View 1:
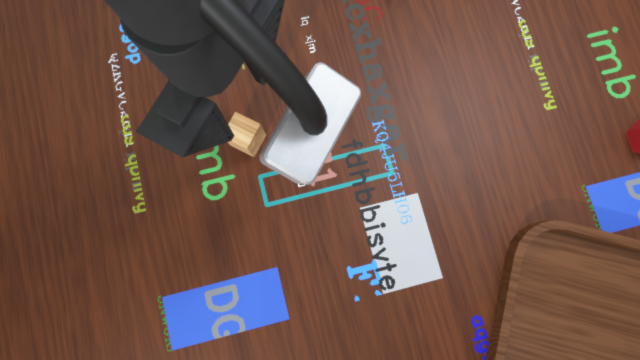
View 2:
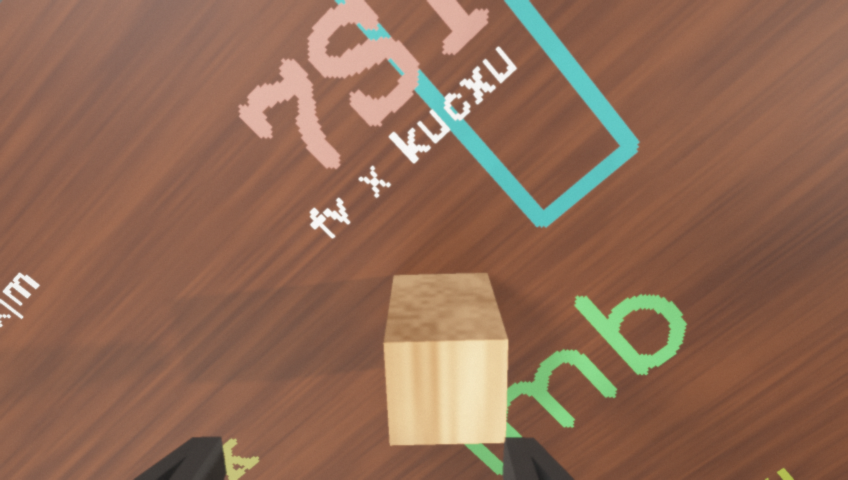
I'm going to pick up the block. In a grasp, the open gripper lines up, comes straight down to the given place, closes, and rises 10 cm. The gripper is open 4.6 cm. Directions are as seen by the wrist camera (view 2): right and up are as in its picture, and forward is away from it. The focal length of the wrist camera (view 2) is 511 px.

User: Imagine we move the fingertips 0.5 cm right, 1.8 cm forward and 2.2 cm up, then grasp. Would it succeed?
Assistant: No.

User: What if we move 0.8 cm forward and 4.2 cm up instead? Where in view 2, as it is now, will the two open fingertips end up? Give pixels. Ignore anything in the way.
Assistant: [241, 202] and [496, 202]
